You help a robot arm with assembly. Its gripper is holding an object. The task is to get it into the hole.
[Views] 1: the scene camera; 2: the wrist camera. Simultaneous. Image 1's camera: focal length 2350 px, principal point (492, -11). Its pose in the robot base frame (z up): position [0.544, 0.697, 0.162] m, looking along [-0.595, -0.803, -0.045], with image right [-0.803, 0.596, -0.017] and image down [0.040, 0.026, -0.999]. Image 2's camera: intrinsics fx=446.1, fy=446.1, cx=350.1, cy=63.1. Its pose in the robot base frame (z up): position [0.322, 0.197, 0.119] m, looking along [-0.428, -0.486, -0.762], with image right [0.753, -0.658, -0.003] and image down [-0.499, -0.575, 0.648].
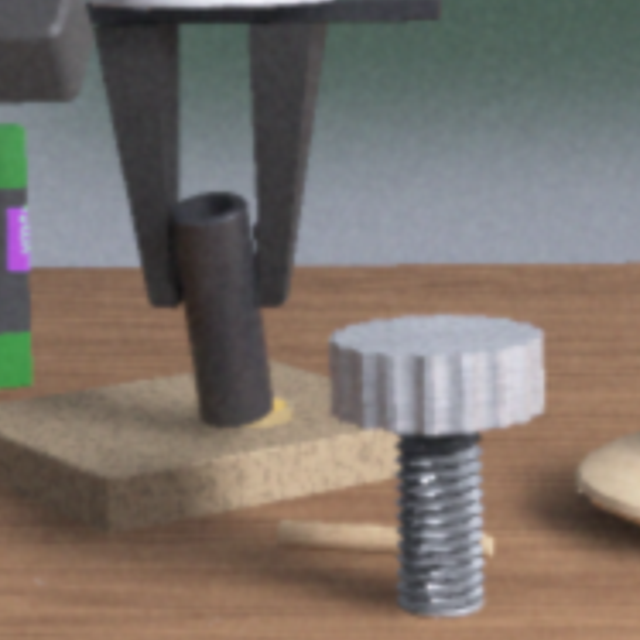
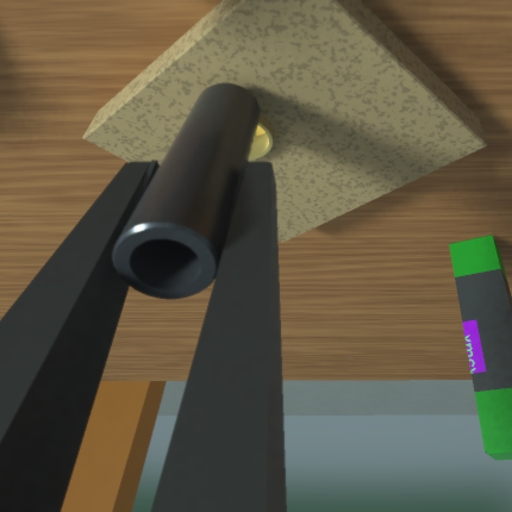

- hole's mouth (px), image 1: (249, 406)
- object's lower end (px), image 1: (237, 409)
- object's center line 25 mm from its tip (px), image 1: (225, 326)
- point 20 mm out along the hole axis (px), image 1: (248, 335)
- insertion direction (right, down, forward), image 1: [0.02, 1.00, 0.05]
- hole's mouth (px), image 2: (237, 139)
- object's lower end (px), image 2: (228, 111)
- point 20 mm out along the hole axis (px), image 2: (225, 188)
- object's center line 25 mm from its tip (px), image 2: (209, 157)
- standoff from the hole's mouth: 3 mm
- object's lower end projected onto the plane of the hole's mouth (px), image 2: (230, 104)
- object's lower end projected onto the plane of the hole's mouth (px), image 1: (237, 420)

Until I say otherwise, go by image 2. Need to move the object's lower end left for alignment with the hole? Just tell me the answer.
no

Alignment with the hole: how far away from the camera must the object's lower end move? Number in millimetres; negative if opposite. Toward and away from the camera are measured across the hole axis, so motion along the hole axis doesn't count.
16

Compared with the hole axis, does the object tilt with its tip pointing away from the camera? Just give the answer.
yes
